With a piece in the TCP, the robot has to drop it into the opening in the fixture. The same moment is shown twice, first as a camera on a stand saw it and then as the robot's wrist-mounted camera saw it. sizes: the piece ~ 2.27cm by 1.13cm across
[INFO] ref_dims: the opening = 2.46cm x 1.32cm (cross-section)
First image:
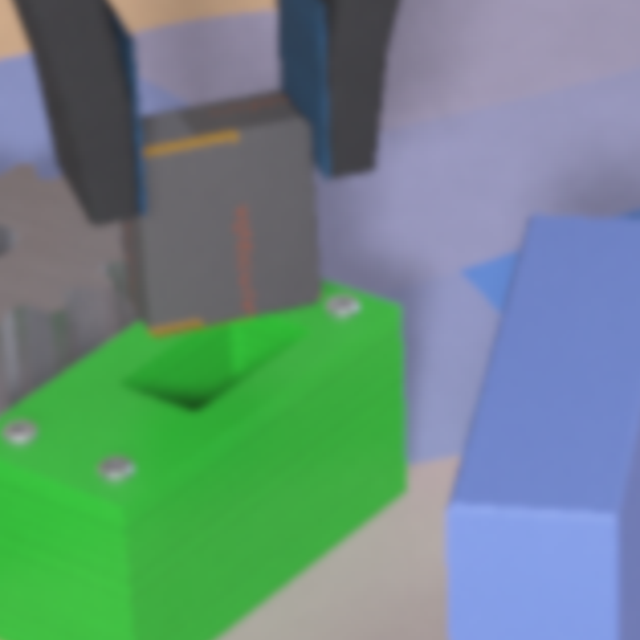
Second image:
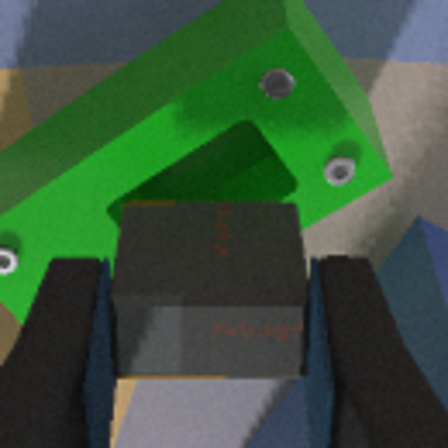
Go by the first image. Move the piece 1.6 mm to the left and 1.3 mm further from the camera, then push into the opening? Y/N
No. Tilt the piece's back end 3° nearer to the camera, pivoting on its leading end. Turn it 35° anticlockwise, as seen from its back end. Then make that move, and push it straight in.

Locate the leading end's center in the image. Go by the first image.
(225, 305)

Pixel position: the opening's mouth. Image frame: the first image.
(215, 357)

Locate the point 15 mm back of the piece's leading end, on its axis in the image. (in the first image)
(216, 198)

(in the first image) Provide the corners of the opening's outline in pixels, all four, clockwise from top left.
(115, 384), (233, 302), (314, 329), (196, 414)

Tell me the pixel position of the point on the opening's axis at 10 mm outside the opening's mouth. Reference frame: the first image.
(211, 289)

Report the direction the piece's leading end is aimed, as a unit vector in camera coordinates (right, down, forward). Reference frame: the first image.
[0.07, 0.84, 0.53]

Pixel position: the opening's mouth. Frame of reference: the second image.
(201, 197)

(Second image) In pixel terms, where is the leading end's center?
(210, 237)

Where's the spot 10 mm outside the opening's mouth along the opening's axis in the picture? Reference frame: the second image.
(201, 233)

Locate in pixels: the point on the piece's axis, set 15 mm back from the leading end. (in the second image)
(210, 293)

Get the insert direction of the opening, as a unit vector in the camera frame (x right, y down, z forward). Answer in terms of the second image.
[0.00, -0.60, 0.80]

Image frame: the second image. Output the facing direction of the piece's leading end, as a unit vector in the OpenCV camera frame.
[0.01, -0.56, 0.83]

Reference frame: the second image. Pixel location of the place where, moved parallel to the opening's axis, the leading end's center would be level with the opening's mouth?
(210, 208)

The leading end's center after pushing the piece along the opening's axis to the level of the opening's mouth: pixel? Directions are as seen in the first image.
(228, 361)

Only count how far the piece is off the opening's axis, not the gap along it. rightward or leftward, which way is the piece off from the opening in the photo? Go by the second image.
rightward

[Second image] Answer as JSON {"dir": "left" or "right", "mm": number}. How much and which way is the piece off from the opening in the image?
{"dir": "right", "mm": 1.3}
